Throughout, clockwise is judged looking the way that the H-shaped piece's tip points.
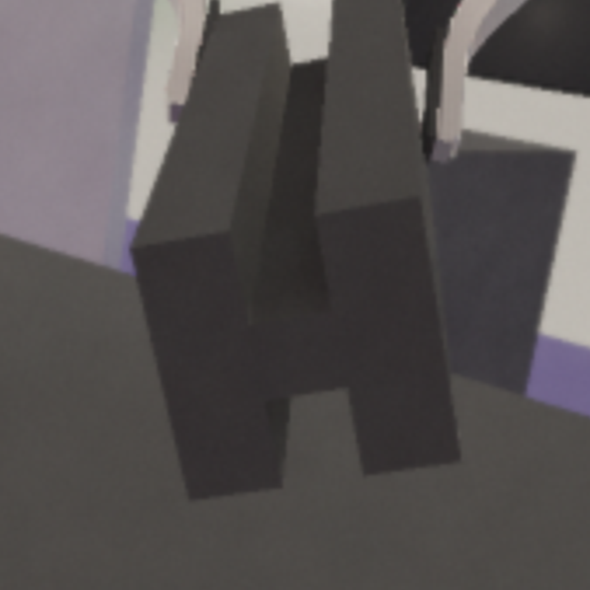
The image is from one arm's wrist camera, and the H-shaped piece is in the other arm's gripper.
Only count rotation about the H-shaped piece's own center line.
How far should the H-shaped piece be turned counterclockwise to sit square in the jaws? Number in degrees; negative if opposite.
+19
